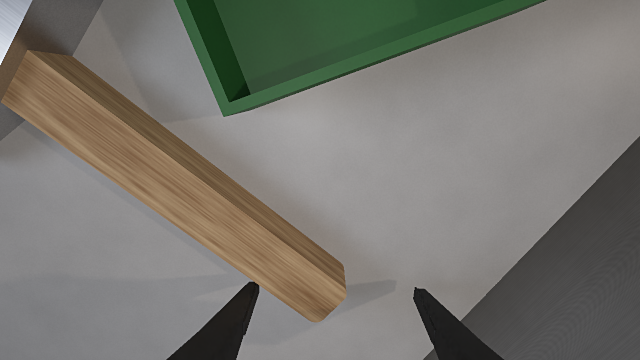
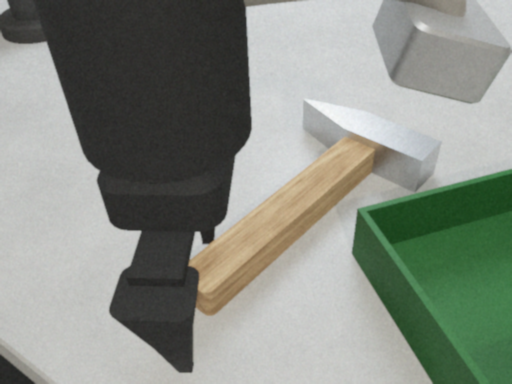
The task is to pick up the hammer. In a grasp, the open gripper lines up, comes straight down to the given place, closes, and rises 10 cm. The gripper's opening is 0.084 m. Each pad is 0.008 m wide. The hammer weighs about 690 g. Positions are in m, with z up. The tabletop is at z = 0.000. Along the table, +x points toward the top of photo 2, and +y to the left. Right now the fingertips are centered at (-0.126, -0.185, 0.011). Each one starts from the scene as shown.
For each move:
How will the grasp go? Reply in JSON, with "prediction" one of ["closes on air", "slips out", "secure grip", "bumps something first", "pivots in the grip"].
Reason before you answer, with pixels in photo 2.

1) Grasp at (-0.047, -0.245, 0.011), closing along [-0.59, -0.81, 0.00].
Open fingertips: (246, 181) and (347, 227)
Their height above the table: 0.011 m
Way in: a finger hits the tray at (364, 206).
Answer: {"prediction": "bumps something first"}

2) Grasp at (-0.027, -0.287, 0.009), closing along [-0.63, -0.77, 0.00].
Open fingertips: (302, 163) and (402, 208)
Their height above the table: 0.009 m
Way in: clear.
The fingers overlap it by 0.013 m from their tips.
Width at the pads: 0.027 m
Once gripped, the pads press on it about 5° from head-on.
Weight: about 690 g
Center of mass: (366, 149), 0.038 m horizontally from the middle of where it's gripped
That's more twist than the pads can resist.
Answer: {"prediction": "pivots in the grip"}
